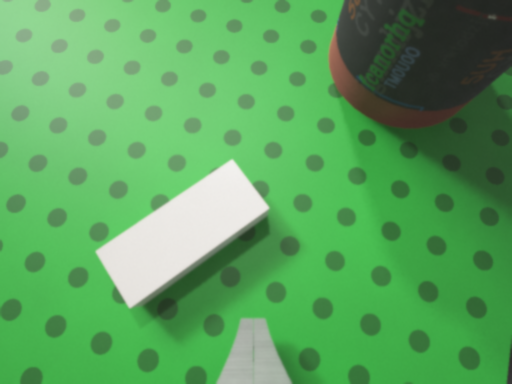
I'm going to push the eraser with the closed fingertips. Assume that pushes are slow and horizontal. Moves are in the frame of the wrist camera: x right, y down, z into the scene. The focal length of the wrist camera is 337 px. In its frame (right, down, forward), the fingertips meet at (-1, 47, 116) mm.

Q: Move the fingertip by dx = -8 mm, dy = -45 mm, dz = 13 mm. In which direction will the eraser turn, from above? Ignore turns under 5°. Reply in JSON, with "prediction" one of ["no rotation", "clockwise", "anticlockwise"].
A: {"prediction": "anticlockwise"}

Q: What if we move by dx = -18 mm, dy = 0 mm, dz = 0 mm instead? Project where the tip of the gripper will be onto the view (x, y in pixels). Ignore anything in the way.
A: (199, 327)

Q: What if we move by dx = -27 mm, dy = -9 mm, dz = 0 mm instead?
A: (174, 299)
